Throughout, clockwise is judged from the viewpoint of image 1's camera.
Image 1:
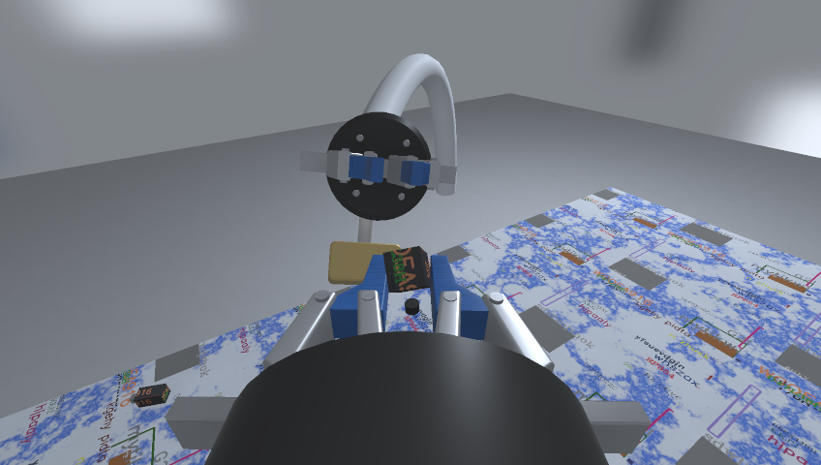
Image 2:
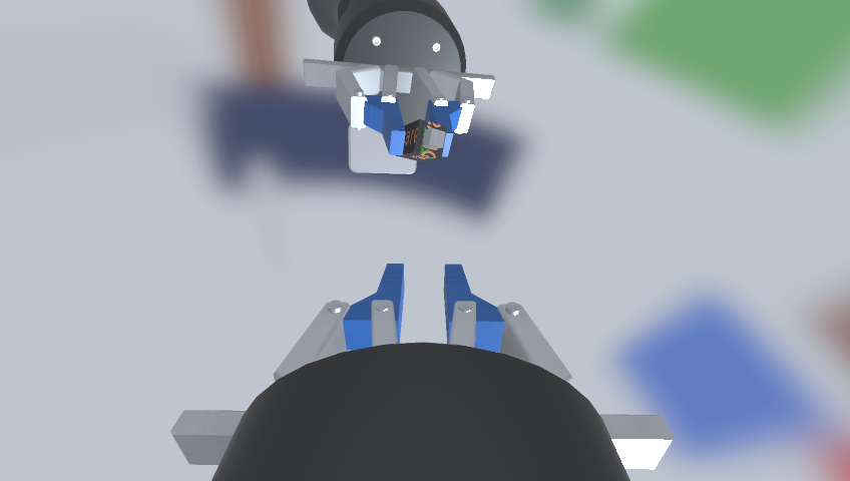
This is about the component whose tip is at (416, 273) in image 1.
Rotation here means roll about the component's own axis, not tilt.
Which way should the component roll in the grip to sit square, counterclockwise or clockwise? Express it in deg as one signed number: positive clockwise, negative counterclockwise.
10

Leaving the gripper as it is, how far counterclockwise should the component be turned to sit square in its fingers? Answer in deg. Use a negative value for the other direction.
-10
